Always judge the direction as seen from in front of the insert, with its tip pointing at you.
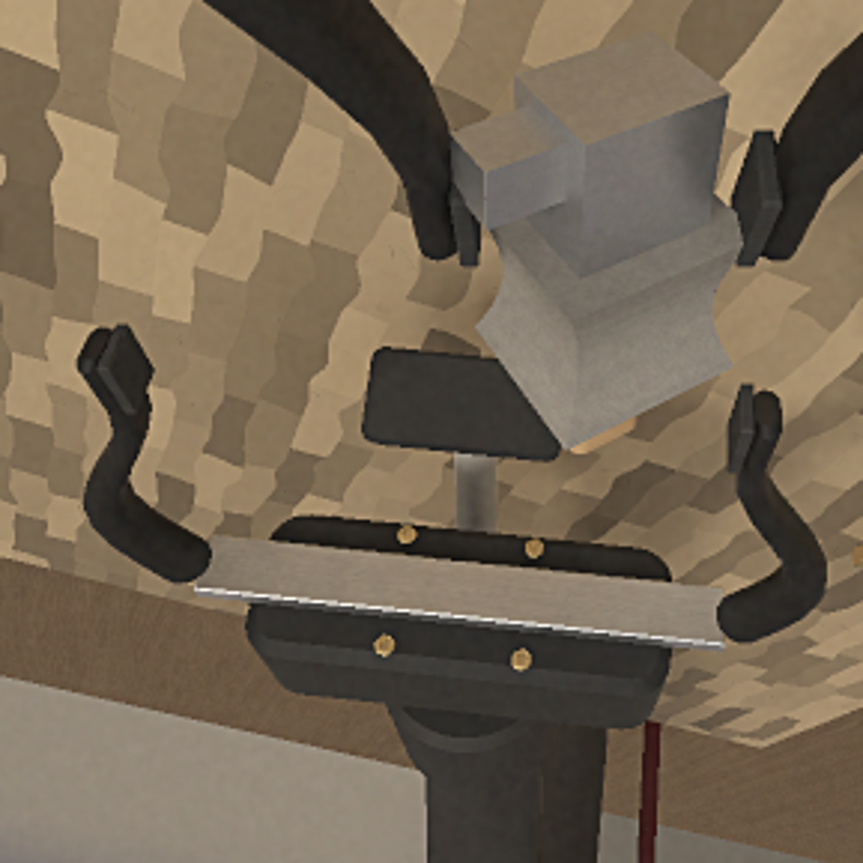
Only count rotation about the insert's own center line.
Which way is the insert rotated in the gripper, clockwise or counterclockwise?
clockwise

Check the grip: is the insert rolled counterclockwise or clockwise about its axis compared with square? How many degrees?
clockwise, 30.7°
